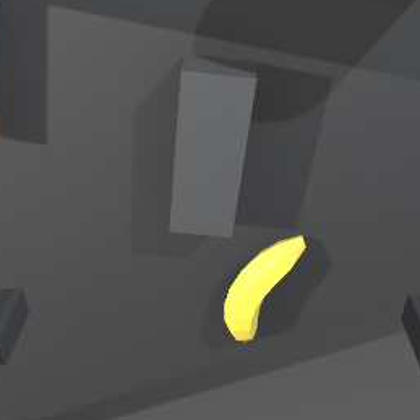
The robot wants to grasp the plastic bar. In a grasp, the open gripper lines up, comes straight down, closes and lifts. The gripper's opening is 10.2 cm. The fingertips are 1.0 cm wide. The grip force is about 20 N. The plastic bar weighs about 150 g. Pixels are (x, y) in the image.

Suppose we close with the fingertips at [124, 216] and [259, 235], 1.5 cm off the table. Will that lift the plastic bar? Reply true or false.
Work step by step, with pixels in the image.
Way in: clear.
The fingers overlap it by 1.5 cm from their tips.
They meet a corner or a slope.
That's too steep for friction to hold.
Answer: false
